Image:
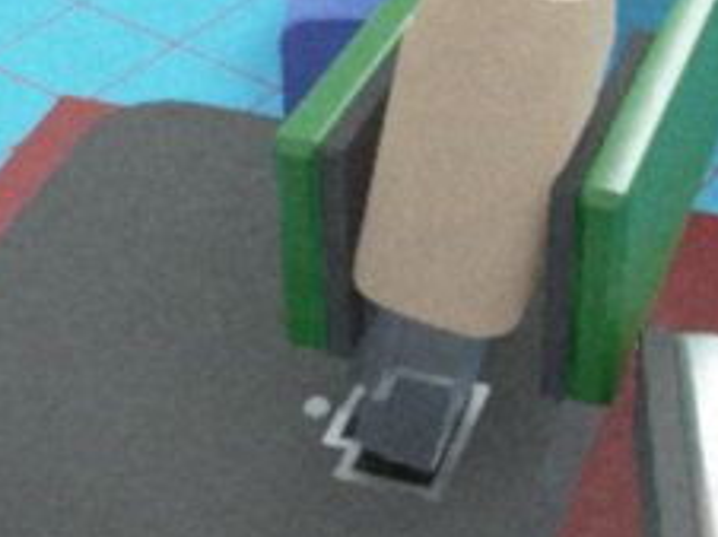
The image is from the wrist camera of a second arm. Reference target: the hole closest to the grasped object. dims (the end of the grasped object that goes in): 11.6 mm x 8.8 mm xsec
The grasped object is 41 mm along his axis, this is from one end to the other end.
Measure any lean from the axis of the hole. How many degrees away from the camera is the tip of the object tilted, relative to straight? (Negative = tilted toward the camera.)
-3.2°
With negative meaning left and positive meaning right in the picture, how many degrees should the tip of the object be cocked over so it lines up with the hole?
12.0°
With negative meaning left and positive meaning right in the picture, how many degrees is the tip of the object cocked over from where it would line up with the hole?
-12.0°
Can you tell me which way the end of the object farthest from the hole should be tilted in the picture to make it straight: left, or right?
Left
